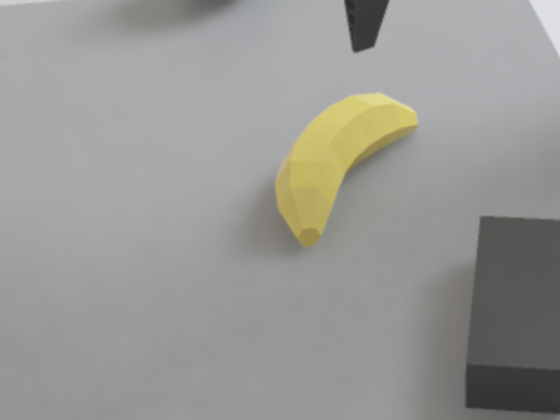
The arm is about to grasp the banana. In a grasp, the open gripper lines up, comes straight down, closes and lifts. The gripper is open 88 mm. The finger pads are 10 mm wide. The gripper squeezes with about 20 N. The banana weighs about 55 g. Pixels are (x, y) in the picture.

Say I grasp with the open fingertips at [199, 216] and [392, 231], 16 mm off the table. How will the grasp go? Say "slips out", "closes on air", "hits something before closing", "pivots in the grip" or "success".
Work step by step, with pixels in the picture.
Way in: clear.
Between the pads: nothing. They close 9 mm to the side of it.
Answer: closes on air
